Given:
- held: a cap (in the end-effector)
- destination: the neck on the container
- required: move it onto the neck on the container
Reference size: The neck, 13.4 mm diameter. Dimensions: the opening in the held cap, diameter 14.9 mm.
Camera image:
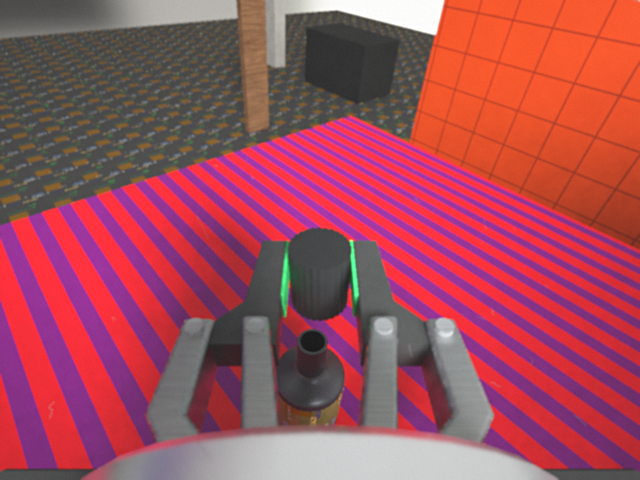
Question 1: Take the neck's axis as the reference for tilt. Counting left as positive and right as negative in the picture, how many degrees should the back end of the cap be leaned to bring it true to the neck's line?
-3.5°
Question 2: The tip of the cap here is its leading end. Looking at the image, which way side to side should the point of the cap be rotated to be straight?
Left
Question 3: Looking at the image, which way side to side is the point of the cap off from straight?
Right
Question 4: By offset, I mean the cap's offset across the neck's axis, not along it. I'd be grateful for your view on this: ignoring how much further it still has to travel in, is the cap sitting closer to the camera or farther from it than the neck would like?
closer
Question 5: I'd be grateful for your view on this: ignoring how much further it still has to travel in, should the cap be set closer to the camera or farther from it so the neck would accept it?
farther
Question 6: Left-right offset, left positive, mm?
-1 mm
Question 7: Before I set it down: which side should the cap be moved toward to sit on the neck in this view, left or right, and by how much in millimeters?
Left, 1 millimeter
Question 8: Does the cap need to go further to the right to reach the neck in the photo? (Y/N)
N
